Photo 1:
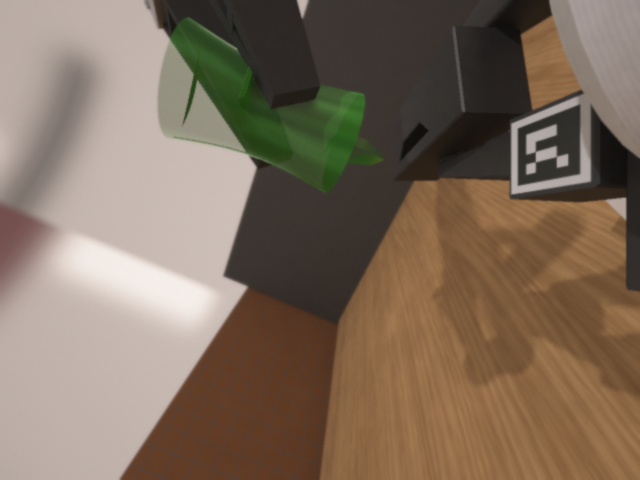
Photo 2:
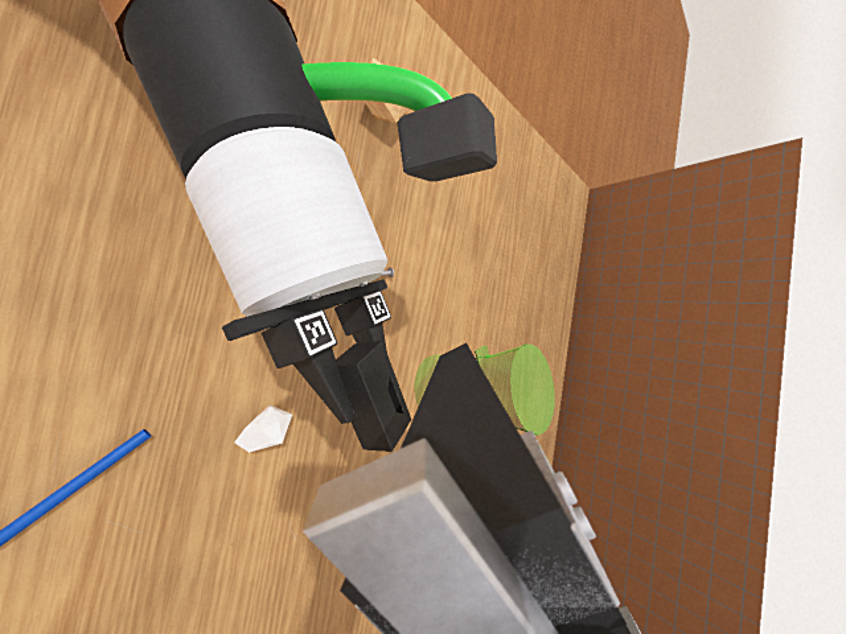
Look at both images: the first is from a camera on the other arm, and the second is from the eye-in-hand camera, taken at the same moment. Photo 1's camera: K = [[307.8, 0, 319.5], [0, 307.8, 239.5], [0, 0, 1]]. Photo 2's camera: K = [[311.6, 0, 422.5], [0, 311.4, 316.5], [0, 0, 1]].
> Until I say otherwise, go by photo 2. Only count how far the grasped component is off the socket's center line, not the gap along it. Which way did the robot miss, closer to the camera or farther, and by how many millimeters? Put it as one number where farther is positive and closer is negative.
+5 mm

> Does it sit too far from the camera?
Yes.

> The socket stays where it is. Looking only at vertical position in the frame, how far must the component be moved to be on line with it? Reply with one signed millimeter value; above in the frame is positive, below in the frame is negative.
-4 mm

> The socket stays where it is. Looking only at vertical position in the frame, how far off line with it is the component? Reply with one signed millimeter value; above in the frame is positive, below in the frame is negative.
+4 mm

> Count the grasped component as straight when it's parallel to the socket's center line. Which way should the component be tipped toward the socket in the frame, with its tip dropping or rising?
dropping

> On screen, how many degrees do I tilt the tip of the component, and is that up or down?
2°, down

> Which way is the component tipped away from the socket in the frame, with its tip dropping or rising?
rising

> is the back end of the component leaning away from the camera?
no

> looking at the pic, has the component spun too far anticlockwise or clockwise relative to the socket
clockwise

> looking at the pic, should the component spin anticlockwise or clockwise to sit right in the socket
anticlockwise

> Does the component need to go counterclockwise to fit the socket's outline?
Yes
